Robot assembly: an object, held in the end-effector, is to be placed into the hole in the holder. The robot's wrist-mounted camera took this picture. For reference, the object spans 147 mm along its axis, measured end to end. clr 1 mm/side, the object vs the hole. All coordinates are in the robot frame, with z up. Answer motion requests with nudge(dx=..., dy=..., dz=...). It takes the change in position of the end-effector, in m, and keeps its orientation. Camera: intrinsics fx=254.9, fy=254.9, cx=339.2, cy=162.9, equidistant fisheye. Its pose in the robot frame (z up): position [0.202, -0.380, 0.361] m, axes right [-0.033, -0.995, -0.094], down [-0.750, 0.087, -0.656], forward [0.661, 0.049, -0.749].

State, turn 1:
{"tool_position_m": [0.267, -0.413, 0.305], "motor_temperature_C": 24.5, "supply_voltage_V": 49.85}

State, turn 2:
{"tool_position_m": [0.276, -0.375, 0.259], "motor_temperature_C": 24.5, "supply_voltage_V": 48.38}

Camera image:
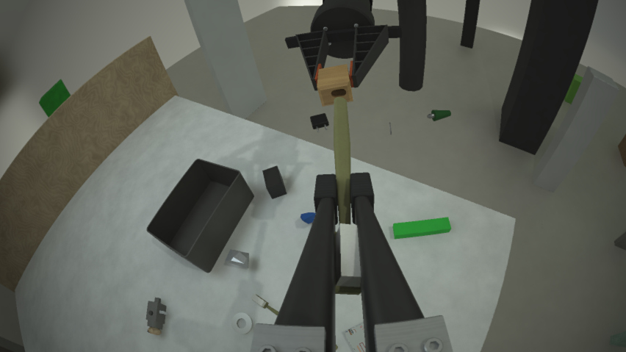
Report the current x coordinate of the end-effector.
0.276
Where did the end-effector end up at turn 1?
[0.267, -0.413, 0.305]
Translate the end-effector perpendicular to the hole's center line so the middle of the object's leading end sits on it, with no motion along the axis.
nudge(dx=0.000, dy=0.001, dz=0.002)
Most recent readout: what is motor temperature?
24.5 C
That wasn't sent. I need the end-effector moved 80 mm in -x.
nudge(dx=-0.080, dy=0.000, dz=0.000)
